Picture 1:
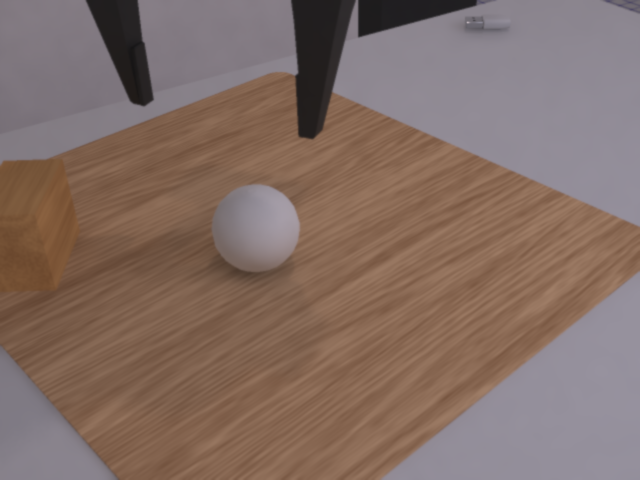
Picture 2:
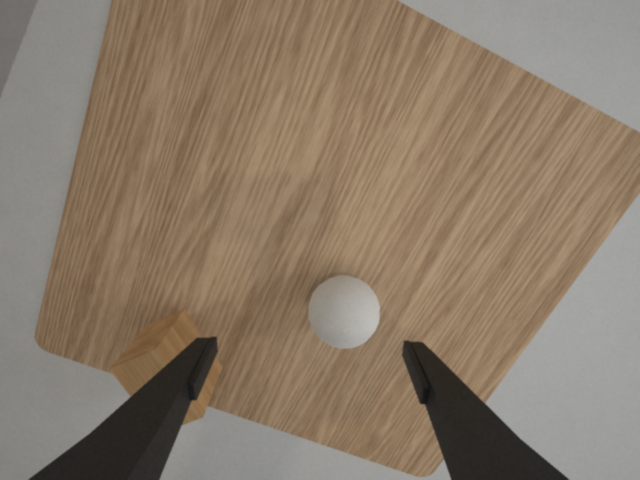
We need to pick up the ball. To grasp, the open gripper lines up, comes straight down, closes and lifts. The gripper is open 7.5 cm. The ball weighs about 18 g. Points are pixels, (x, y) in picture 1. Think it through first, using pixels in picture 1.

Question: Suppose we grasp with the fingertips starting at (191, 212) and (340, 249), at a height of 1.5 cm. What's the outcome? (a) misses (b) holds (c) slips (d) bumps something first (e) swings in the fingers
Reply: Way in: clear.
The fingers overlap it by 2.3 cm from their tips.
Width at the pads: 3.7 cm
Once gripped, the pads press on it head-on.
Weight: about 18 g
Center of mass: (255, 228), 0.4 cm horizontally from the middle of where it's gripped
The pads can hold that.
Answer: b
